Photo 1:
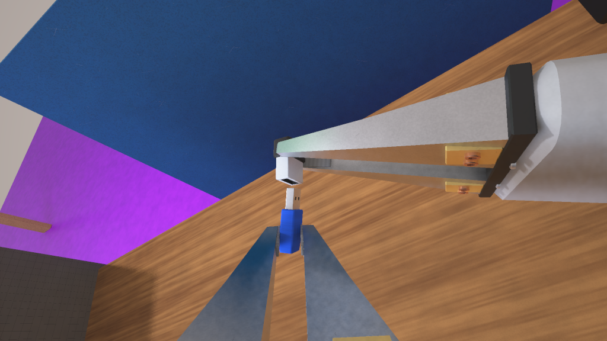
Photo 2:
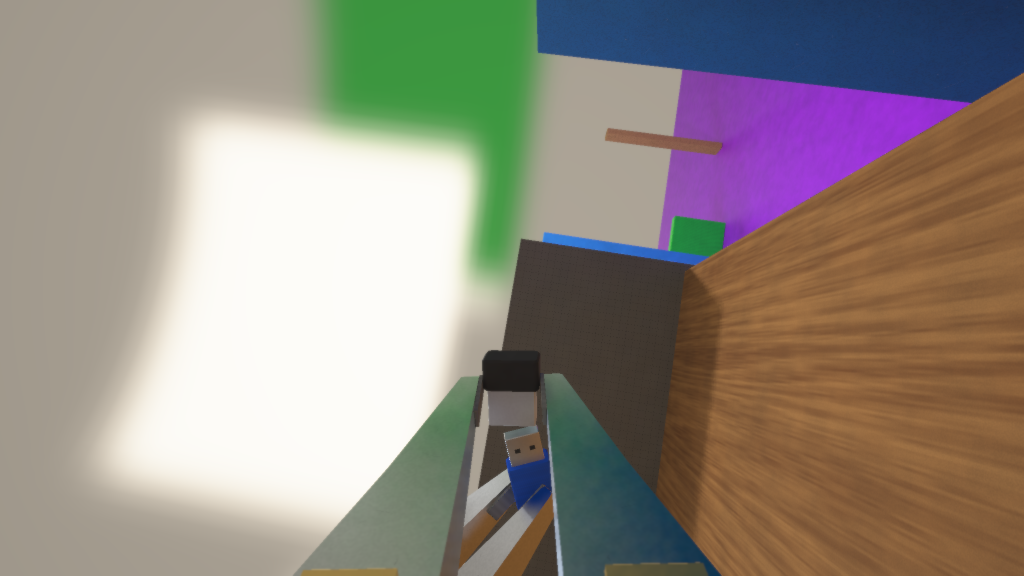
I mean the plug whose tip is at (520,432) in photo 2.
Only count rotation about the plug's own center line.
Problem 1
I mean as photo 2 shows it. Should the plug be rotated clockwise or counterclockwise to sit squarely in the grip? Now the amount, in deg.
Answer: Counterclockwise, 19 deg

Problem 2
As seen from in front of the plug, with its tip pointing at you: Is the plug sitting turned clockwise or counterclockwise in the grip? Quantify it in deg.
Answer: Clockwise, 19 deg
